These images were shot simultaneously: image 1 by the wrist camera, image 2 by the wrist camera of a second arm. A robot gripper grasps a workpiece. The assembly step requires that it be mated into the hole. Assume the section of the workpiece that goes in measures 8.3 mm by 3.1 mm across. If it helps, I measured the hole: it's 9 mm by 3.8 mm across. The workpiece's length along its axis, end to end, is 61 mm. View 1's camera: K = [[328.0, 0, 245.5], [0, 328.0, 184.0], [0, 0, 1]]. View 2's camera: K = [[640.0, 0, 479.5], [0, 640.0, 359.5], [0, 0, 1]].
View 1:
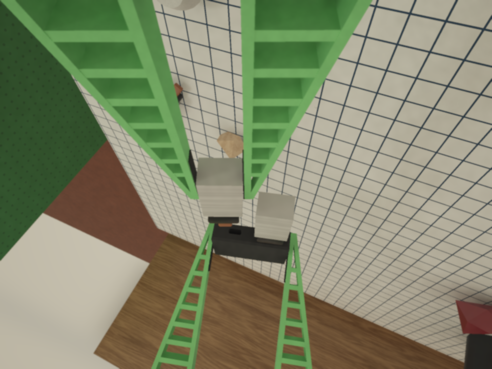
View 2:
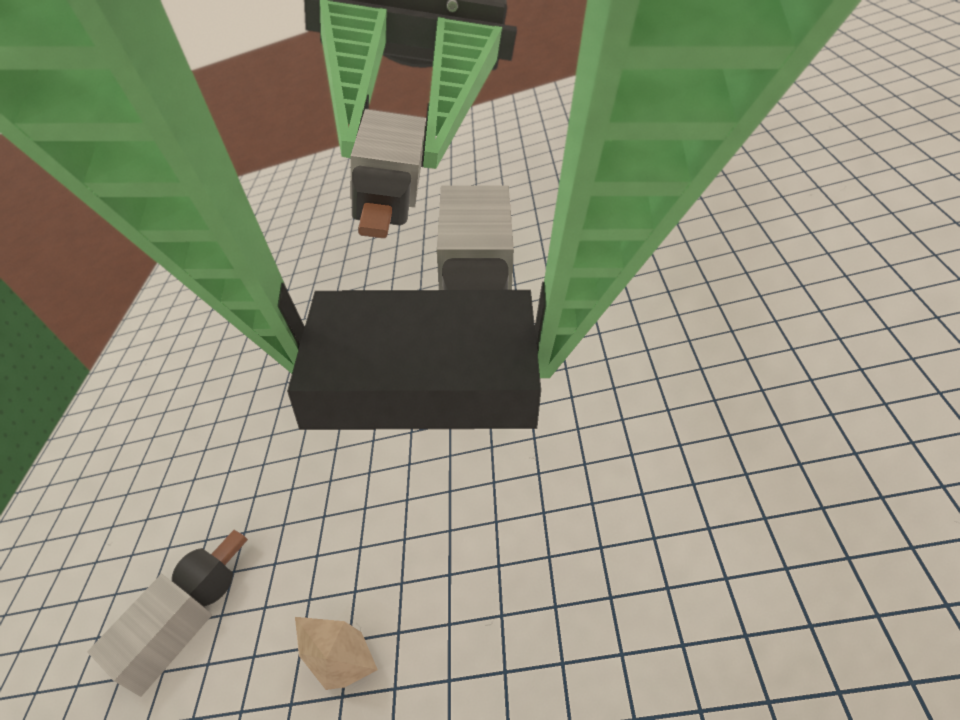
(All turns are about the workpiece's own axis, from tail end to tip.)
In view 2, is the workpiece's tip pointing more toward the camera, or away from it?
Toward
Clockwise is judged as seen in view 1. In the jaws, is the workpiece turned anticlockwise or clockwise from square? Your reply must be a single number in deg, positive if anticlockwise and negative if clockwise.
0.0
